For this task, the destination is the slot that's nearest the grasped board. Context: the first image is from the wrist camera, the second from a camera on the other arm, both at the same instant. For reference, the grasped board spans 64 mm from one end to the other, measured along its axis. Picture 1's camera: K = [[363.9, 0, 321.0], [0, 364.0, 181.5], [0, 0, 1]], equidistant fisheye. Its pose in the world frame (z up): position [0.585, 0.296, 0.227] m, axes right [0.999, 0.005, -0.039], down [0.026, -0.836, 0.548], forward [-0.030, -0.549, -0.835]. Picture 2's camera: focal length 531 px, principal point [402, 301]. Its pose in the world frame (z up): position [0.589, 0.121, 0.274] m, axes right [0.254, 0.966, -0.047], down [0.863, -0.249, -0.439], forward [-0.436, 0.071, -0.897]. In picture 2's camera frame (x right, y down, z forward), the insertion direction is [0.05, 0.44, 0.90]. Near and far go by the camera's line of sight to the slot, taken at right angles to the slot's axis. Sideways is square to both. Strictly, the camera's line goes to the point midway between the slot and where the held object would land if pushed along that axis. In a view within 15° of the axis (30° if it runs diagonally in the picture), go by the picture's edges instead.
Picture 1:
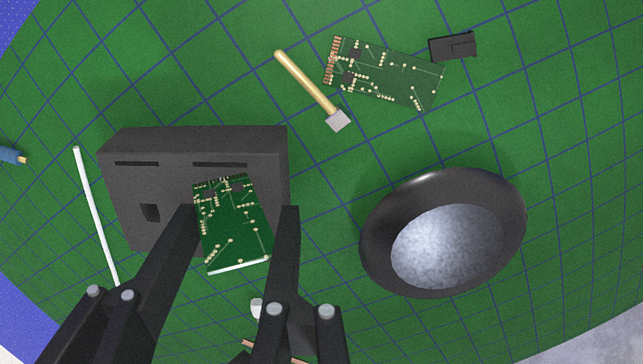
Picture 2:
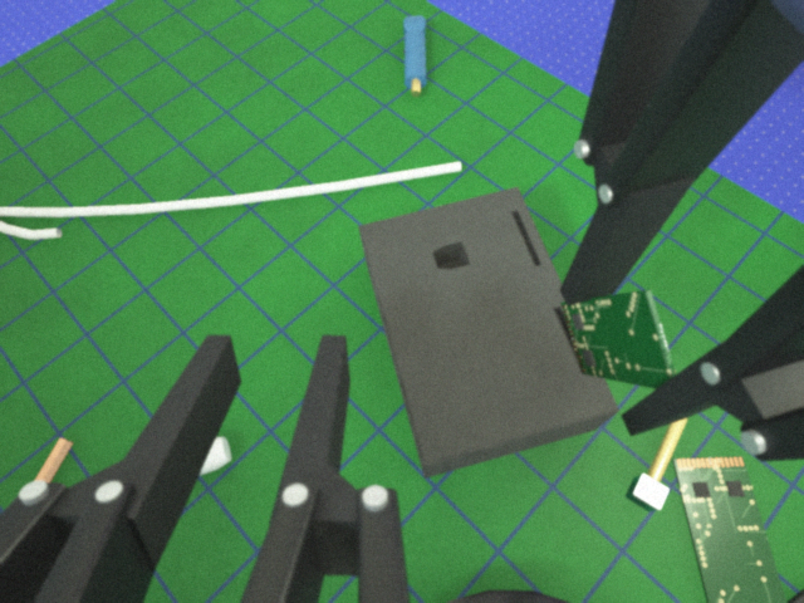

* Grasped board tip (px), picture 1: [219, 179]
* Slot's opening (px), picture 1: [219, 164]
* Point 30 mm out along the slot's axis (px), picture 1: [202, 197]
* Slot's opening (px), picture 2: [570, 339]
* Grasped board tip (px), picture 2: [572, 337]
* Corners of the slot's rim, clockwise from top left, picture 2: [553, 308], [560, 306], [589, 373], [582, 375]
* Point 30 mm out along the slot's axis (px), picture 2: [590, 308]
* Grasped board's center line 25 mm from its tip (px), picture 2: [600, 338]
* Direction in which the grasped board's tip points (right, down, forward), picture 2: [-0.07, 0.05, 1.00]
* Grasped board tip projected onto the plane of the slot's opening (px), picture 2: [566, 346]
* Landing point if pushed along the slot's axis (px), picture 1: [224, 169]
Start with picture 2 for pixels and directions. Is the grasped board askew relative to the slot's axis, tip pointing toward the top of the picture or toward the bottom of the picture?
Up
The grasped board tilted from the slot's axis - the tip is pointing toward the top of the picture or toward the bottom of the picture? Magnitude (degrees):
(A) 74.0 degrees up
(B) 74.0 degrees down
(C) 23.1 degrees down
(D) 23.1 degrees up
D
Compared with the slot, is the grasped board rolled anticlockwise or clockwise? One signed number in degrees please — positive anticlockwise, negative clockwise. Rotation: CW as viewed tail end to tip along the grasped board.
1.7
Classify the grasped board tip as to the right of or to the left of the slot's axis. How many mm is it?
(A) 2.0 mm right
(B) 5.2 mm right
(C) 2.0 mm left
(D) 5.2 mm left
C
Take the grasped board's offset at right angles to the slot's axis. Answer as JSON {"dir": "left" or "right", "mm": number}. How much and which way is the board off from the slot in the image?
{"dir": "left", "mm": 2.0}
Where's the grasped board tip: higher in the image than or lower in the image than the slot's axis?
Lower
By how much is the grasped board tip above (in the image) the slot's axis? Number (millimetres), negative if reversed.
-3.1
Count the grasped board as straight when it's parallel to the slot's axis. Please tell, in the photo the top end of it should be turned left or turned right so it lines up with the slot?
left
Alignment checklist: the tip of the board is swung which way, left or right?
left
